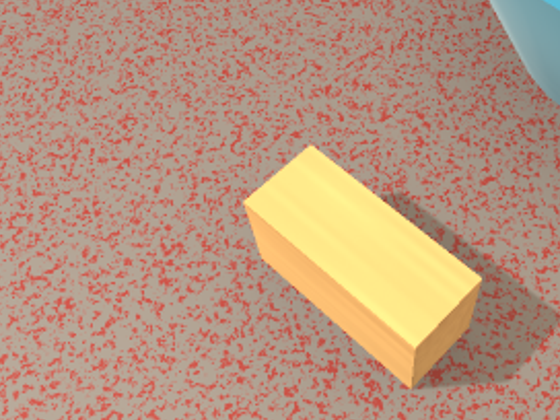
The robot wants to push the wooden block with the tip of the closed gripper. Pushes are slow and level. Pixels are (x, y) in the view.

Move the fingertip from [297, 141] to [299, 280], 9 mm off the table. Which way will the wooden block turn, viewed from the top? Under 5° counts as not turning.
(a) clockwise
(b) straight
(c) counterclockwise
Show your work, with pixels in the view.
In the view, it goes mostly down.
The center of mass is at [361, 267]. Projected to the push's height, it's at [361, 276].
The push's line passes left of the center of mass.
Pushing down, left of the center of mass, turns it counterclockwise.
Answer: c
